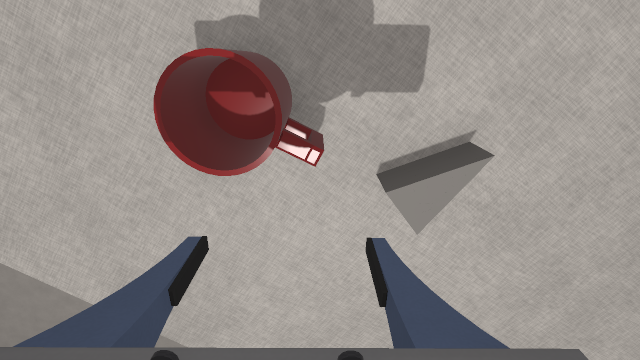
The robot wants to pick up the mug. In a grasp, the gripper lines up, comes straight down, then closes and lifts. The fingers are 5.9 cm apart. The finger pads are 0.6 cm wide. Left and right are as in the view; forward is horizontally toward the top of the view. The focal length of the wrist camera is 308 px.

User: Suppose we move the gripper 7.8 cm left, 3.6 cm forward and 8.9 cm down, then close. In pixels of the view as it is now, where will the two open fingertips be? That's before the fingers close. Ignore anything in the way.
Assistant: (117, 109) and (217, 110)

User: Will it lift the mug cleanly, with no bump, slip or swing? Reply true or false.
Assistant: true

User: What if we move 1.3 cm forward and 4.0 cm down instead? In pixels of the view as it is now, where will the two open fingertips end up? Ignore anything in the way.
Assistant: (231, 172) and (355, 173)

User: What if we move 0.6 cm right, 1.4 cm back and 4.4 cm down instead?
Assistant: (251, 218) and (363, 219)

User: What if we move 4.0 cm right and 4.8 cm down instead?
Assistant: (315, 190) and (428, 192)

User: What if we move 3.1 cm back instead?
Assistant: (218, 307) and (361, 308)

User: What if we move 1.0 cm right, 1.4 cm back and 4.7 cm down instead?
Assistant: (259, 216) and (369, 217)

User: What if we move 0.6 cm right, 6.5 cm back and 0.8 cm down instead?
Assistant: (243, 349) and (367, 349)

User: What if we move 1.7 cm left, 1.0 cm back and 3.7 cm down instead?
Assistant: (201, 218) and (319, 219)
